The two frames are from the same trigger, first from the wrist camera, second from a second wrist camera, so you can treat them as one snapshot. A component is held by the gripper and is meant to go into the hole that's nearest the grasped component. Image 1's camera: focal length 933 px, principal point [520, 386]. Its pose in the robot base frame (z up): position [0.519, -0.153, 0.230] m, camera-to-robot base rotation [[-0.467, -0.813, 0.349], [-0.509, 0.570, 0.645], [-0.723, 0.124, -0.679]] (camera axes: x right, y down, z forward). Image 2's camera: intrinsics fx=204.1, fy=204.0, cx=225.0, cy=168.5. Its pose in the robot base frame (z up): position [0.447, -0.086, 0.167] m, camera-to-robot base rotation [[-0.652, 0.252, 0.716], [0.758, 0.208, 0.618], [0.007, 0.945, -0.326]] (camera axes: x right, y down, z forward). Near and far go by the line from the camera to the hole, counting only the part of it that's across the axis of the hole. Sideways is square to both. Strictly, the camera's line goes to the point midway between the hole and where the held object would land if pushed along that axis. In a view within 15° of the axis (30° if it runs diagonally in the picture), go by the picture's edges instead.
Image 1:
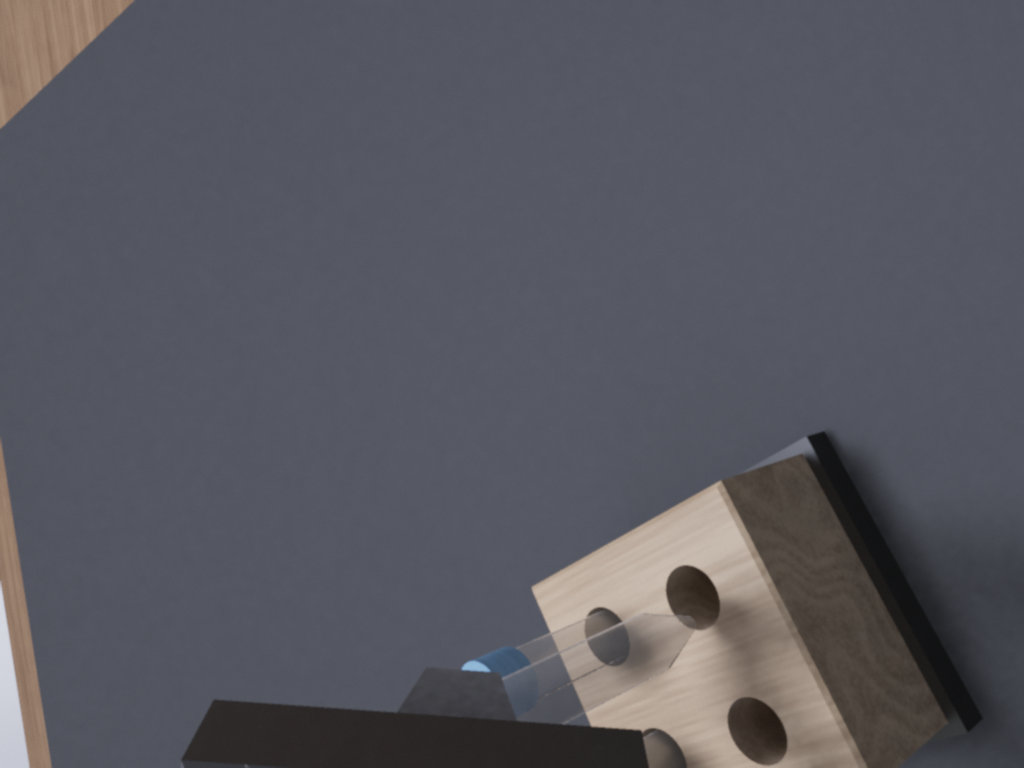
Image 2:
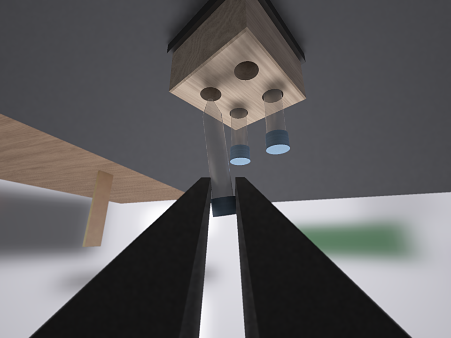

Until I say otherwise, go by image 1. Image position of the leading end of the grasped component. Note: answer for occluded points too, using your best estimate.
[691, 623]

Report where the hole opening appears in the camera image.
[692, 597]

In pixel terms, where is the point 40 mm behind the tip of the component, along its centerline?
[526, 704]

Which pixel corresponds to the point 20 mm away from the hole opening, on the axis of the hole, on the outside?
[629, 626]

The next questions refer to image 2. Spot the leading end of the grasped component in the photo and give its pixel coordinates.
[210, 99]

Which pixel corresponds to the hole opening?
[210, 94]

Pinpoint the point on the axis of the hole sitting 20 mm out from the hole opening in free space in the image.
[210, 121]

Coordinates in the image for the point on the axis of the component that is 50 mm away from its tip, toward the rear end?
[220, 181]

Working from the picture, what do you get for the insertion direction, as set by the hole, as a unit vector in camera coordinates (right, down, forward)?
[-0.01, -0.95, 0.33]

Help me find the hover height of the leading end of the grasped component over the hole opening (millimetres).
9 mm

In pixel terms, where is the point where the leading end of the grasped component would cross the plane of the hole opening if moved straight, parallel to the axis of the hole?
[210, 87]

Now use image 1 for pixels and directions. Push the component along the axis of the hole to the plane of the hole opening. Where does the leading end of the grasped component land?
[717, 610]

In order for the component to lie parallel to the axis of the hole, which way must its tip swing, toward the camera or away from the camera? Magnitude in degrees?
away, 10°

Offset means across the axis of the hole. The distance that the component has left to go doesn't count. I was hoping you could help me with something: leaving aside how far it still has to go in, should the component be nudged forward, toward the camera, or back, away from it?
back

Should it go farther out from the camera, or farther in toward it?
Farther out from the camera, 4 mm.
